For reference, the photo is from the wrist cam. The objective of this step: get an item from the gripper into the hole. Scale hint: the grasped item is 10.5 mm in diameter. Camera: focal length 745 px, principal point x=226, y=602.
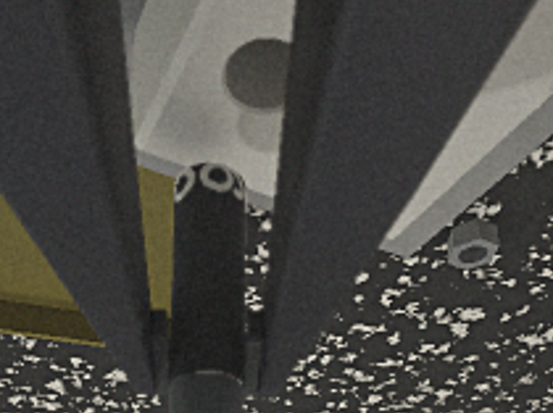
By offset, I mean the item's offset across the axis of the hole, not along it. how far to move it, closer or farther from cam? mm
closer, 11 mm

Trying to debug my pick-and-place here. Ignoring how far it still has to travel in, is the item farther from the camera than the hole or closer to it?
Farther

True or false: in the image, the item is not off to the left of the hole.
False
